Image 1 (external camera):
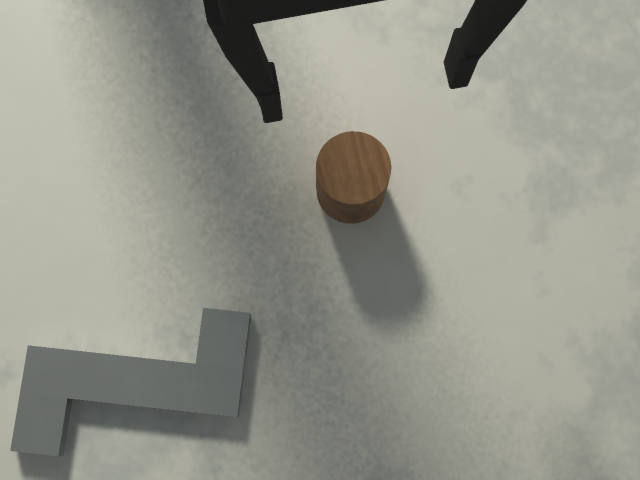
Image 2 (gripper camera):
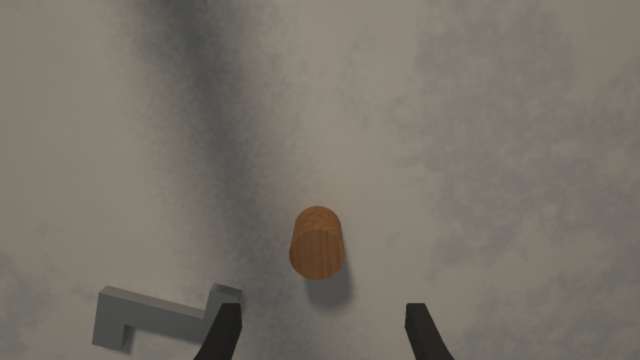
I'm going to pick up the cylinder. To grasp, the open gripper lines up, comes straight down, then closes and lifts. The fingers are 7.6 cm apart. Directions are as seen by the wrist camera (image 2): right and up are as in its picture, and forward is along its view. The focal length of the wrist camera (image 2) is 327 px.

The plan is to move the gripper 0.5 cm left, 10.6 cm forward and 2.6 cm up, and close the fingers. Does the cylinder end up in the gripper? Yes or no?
Yes

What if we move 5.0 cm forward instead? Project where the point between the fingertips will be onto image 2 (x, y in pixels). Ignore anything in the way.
(322, 281)

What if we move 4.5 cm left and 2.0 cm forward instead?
(237, 299)
